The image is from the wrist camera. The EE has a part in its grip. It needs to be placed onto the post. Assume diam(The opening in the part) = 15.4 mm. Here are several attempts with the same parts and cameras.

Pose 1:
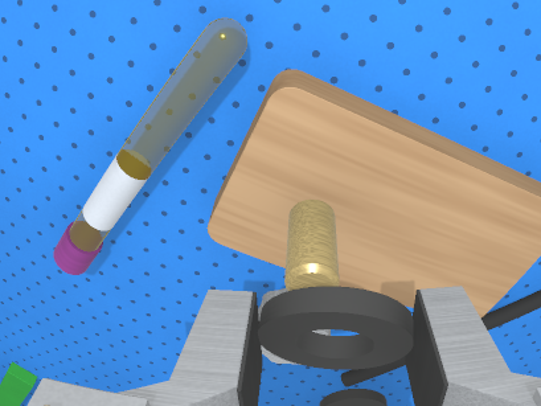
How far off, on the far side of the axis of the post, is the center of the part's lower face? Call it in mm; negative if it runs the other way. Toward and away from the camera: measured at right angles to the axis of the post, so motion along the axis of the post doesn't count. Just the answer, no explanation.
+1
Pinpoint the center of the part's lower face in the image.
(336, 321)
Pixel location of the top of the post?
(312, 287)
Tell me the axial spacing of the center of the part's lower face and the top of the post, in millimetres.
9 mm

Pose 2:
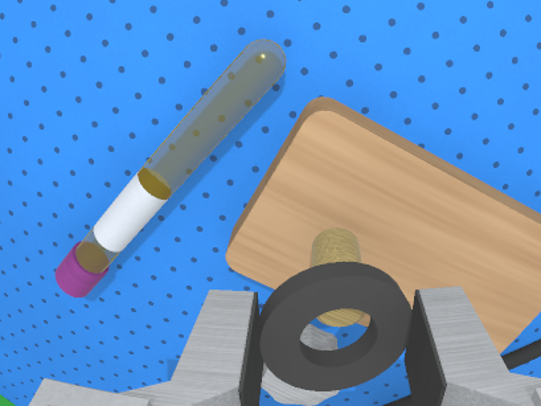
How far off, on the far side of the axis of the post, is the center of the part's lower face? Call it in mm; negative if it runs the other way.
0
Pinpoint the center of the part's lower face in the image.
(333, 323)
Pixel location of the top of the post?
(340, 311)
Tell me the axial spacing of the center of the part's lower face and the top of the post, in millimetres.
4 mm

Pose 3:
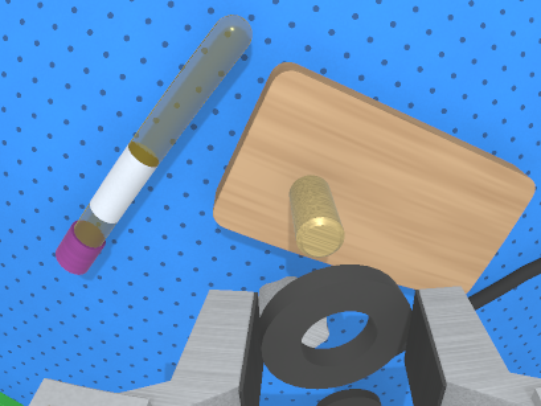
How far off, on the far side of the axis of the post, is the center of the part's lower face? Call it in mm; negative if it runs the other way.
+5
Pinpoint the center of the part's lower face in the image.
(332, 322)
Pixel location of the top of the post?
(321, 241)
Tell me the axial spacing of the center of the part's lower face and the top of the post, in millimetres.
23 mm

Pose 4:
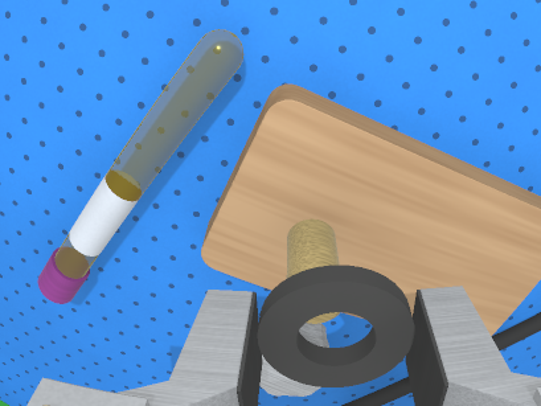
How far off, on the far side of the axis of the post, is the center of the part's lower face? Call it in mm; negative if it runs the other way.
+3
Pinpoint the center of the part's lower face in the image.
(335, 322)
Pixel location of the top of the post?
(315, 308)
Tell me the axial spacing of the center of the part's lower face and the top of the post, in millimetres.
2 mm

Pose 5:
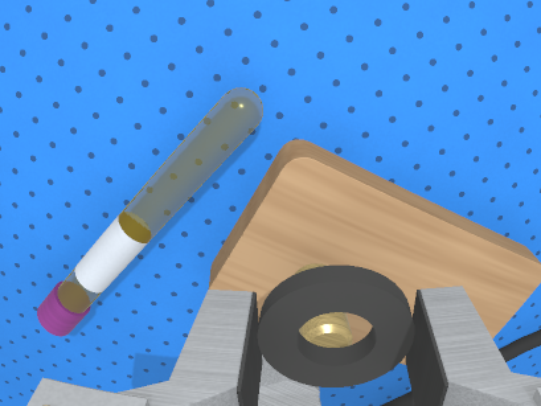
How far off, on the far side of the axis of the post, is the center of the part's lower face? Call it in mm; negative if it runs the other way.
-12
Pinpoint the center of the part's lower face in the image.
(335, 322)
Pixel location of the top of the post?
(327, 346)
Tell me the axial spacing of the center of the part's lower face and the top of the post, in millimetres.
4 mm

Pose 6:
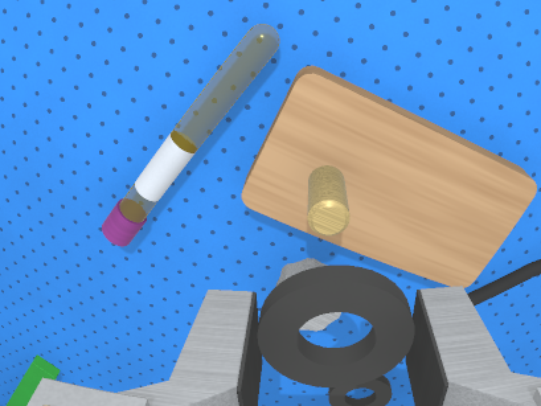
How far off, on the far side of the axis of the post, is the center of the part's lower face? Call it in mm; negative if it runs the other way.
0
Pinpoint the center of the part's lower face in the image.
(335, 322)
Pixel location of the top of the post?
(329, 221)
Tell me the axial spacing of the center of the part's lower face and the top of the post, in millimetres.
41 mm
